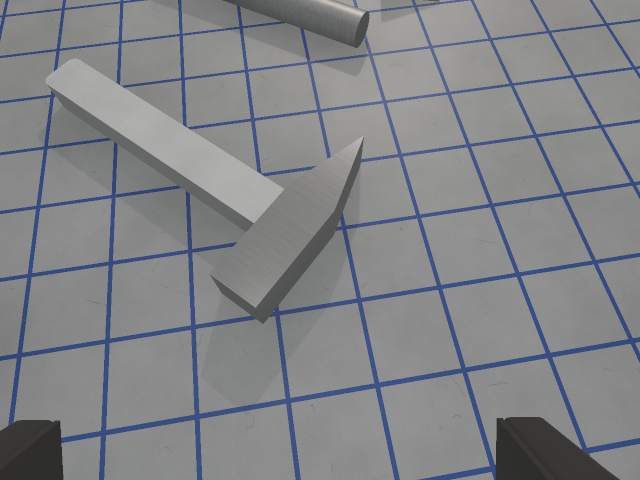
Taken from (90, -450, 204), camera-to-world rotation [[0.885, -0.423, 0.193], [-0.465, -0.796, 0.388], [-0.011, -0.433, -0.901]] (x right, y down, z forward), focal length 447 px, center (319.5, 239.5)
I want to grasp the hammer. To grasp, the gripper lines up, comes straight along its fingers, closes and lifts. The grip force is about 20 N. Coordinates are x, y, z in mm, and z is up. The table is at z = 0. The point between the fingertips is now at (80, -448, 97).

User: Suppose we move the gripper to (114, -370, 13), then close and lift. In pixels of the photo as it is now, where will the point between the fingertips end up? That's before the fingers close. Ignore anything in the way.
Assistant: (289, 259)

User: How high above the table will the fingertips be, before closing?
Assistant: 13 mm

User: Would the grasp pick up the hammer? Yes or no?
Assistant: Yes

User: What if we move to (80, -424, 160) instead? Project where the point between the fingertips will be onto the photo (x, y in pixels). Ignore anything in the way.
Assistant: (123, 264)
